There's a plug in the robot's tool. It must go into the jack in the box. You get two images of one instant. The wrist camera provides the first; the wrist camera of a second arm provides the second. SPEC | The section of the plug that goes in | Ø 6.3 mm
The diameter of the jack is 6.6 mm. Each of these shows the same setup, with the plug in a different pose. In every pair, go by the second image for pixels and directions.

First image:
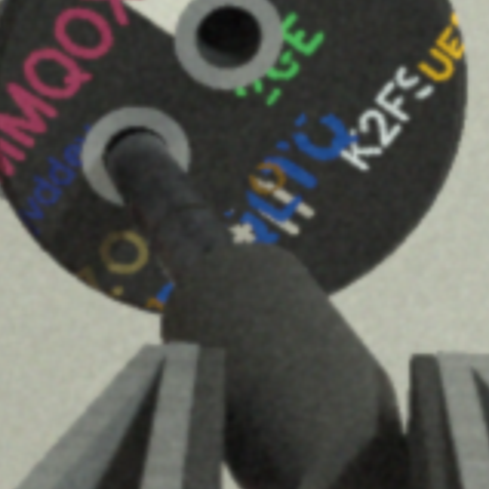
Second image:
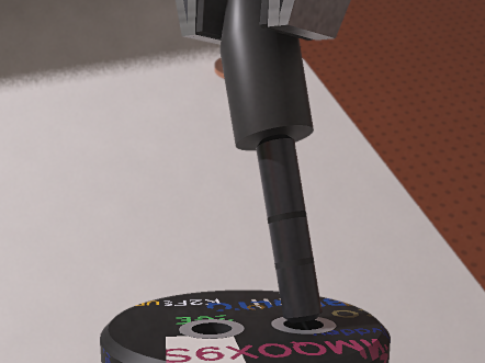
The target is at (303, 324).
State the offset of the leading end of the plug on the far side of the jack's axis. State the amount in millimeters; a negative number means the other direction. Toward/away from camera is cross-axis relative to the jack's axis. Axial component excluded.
0
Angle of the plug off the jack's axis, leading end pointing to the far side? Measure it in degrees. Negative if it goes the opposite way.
-9.6
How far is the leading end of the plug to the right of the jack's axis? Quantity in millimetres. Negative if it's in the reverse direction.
0

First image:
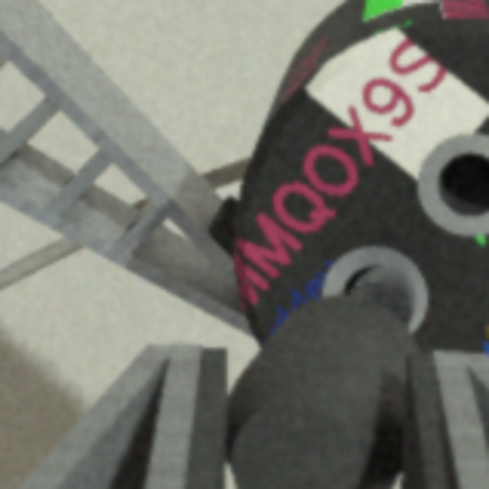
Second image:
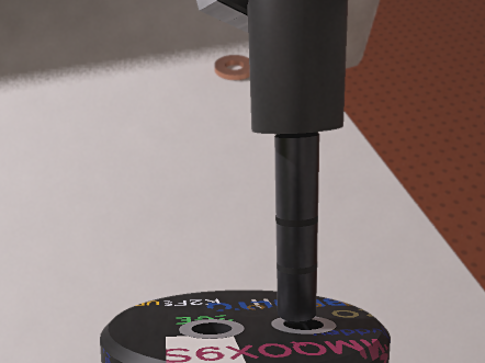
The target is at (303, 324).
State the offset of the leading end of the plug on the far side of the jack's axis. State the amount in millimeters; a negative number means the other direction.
0
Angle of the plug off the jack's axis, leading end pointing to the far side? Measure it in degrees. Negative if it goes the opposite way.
+10.9
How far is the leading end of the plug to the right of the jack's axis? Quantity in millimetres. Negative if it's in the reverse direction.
-1

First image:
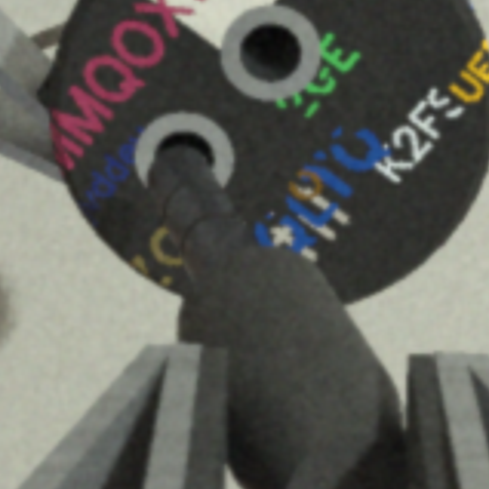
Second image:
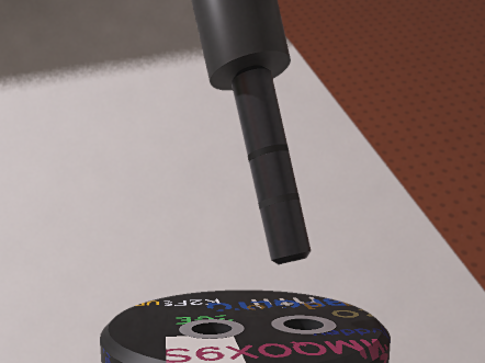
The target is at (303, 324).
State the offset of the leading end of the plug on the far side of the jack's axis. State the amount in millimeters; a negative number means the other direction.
-3
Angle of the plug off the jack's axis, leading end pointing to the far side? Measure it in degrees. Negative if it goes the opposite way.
-9.8
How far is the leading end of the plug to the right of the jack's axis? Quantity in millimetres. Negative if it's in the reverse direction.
-2

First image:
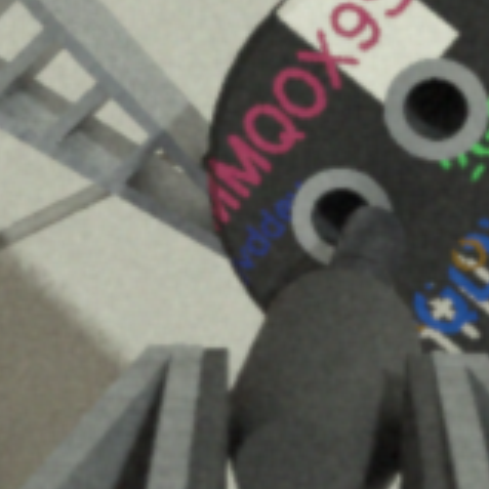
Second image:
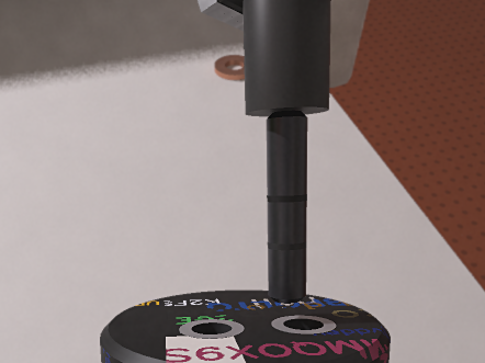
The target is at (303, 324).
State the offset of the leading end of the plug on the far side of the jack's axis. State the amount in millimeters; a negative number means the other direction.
+2
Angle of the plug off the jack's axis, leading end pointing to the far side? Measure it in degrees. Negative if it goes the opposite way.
+1.1
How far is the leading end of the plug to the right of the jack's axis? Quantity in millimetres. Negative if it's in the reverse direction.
-3

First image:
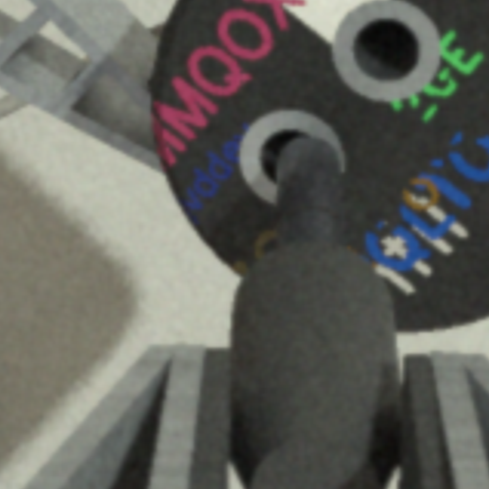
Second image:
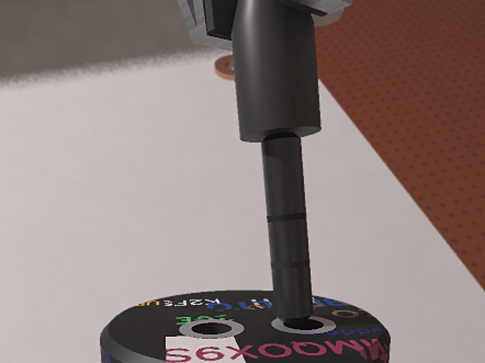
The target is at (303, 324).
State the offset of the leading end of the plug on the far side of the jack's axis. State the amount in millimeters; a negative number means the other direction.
+1
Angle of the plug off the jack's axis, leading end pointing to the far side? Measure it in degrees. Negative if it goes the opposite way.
-4.0
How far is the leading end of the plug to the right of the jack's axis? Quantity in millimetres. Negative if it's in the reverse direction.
-1

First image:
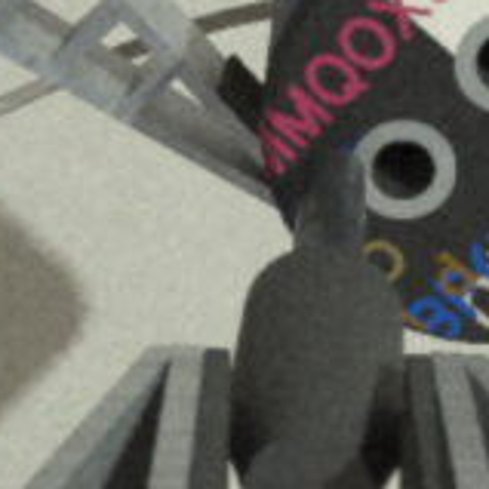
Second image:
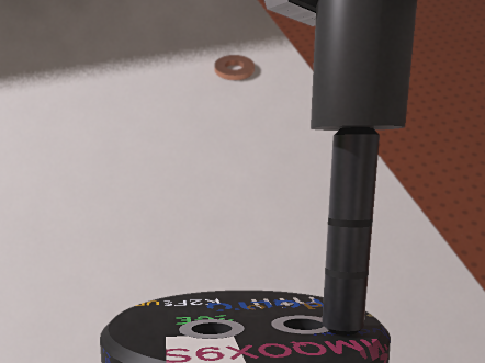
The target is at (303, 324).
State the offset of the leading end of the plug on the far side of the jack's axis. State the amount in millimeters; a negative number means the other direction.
-3
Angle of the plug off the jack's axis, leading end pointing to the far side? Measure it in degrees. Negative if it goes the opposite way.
+1.9
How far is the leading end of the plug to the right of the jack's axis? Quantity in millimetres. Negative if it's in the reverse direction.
+6
